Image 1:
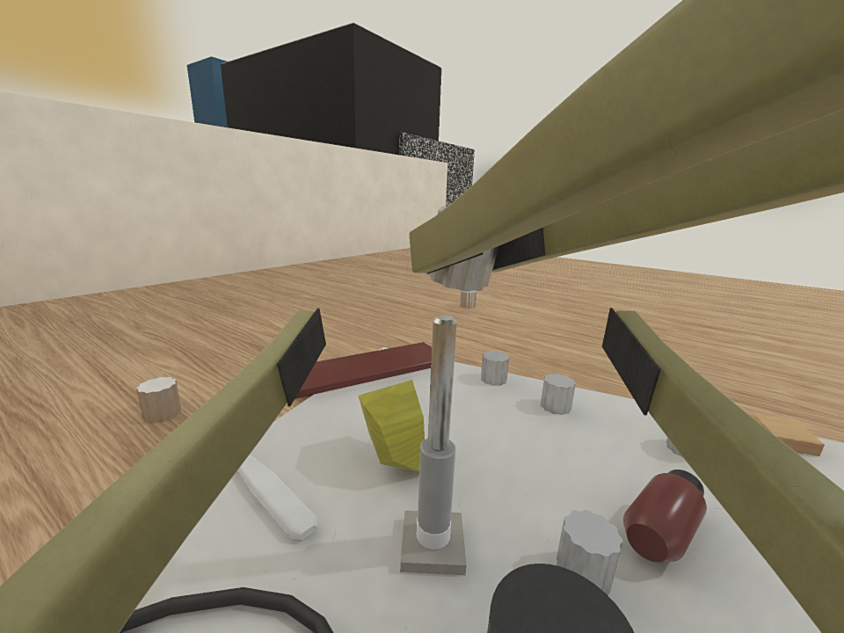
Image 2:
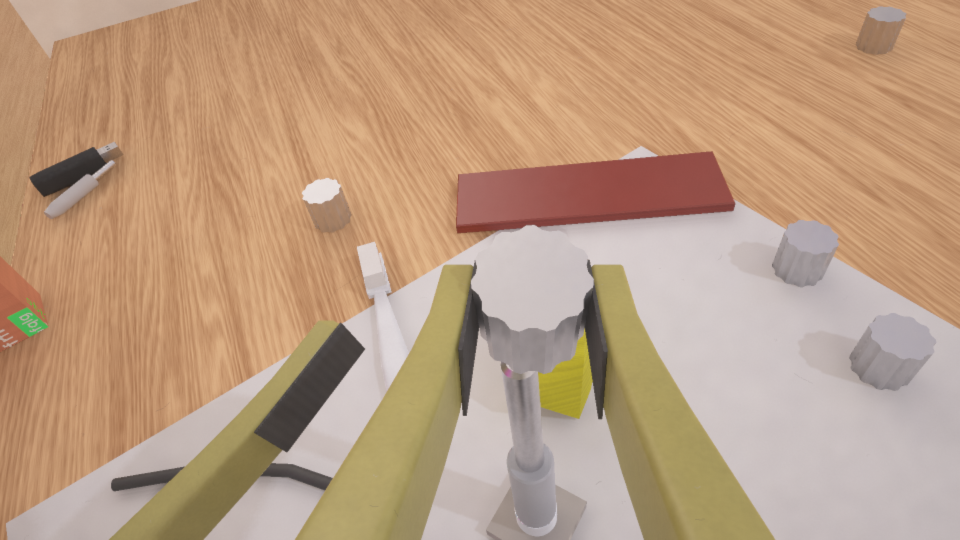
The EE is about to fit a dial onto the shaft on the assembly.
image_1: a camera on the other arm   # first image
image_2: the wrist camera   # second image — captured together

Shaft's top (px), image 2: (518, 360)
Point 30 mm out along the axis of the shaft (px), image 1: (450, 225)
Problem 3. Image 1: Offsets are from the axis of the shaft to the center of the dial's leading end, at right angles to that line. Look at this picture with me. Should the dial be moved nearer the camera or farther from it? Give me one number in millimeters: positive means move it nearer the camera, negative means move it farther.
+1.4 mm
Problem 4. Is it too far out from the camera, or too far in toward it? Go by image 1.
Too far out from the camera, 1.4 mm.
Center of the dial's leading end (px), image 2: (531, 325)
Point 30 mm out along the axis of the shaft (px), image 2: (507, 268)
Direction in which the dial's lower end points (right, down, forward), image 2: [0.08, 0.48, 0.87]
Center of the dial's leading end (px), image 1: (457, 277)
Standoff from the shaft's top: 13.4 mm
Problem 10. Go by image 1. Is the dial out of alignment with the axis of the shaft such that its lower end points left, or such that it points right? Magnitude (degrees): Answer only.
Left, 9°
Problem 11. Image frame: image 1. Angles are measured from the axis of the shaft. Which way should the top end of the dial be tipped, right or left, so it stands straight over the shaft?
It should be tipped left.
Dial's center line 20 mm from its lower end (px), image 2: (531, 277)
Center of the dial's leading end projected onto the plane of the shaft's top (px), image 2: (534, 362)
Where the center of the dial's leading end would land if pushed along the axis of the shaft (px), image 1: (454, 316)
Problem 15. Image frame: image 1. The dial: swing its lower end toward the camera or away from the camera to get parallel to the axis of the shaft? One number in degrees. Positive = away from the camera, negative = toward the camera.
-9
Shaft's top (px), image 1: (445, 317)
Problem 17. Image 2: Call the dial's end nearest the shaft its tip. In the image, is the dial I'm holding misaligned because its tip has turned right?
No
